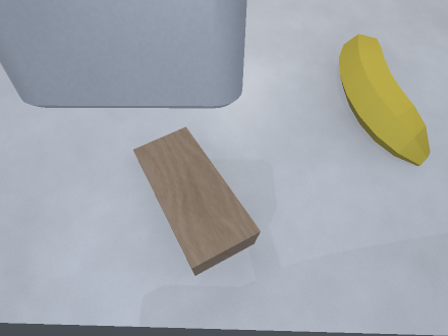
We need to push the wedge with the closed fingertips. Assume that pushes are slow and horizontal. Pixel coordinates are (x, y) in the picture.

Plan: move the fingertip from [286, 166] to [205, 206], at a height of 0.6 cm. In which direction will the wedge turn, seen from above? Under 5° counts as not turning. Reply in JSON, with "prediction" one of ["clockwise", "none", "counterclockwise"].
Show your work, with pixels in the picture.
In the picture, it goes mostly left.
The center of mass is at [198, 206].
The push's line passes through the center of mass.
Pushing left, through the center of mass, slides it with almost no turn.
Answer: {"prediction": "none"}
